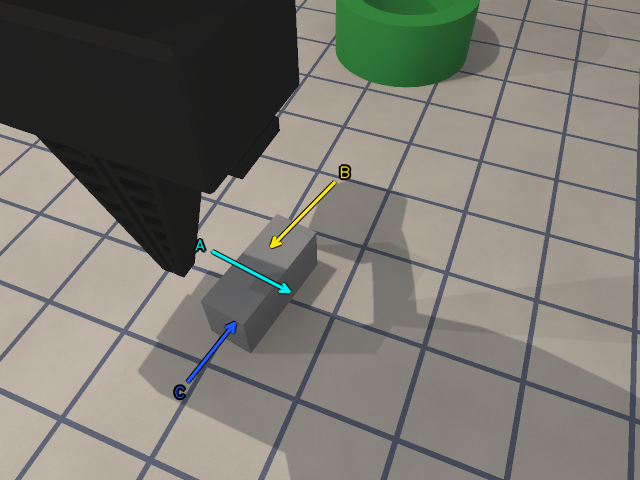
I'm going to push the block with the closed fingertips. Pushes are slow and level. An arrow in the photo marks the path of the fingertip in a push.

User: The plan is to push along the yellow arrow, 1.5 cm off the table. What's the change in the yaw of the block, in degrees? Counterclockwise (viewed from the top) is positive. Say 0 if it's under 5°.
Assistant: 9

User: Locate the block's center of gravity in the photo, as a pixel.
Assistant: [264, 281]
